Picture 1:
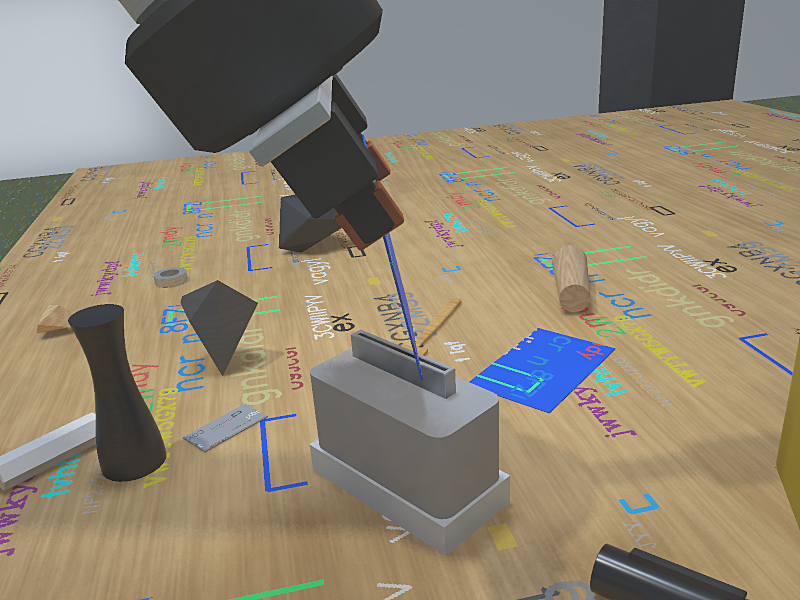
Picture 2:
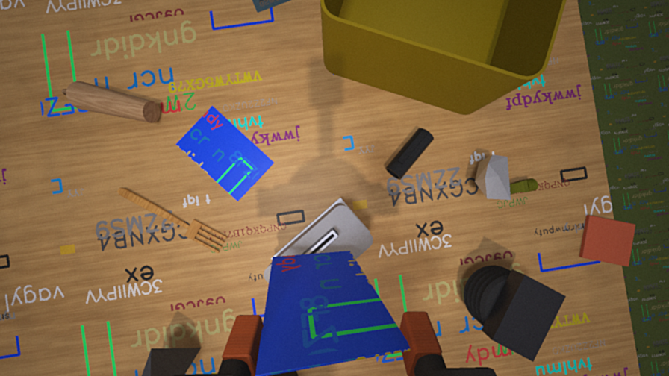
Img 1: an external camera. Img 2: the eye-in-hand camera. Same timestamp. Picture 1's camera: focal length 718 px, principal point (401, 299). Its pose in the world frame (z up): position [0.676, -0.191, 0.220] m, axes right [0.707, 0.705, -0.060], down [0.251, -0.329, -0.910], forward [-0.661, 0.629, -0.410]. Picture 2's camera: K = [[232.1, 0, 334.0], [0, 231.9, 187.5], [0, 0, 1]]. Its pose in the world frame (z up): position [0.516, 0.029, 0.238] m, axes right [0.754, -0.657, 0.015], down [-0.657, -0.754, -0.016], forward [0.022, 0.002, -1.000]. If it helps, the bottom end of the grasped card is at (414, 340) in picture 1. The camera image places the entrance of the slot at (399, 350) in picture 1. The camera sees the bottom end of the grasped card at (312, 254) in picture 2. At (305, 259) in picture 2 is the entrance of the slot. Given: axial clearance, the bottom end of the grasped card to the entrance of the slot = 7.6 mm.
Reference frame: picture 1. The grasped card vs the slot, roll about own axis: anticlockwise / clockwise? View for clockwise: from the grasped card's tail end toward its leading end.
Clockwise

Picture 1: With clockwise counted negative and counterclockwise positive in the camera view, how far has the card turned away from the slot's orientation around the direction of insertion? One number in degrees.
-40°

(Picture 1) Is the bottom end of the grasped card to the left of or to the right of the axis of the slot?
Right

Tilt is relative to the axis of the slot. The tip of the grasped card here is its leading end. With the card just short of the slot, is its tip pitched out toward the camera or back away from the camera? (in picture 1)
Back away from the camera

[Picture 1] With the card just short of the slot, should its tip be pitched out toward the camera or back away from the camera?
Out toward the camera

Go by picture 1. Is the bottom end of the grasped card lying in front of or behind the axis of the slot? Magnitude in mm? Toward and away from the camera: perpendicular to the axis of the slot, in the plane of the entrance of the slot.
5.8 mm in front

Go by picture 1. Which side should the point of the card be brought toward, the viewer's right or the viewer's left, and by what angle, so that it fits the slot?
The viewer's left, 9°

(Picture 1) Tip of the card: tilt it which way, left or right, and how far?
9° to the left
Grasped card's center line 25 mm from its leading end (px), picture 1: (402, 294)
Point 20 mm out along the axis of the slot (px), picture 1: (397, 309)
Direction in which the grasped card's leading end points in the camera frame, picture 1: [0.21, 0.80, 0.57]
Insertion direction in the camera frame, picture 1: [0.06, 0.91, 0.41]
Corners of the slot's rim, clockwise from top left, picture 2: (275, 283), (332, 234), (334, 236), (277, 285)
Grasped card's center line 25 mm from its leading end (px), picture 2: (316, 272)
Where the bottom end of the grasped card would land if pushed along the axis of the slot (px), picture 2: (313, 251)
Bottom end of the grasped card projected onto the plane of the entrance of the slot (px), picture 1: (415, 355)

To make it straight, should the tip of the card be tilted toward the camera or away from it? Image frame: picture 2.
The tip should be tilted 6° away from the camera.

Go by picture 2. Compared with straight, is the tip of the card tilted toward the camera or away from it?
The tip is tilted 6° toward the camera.
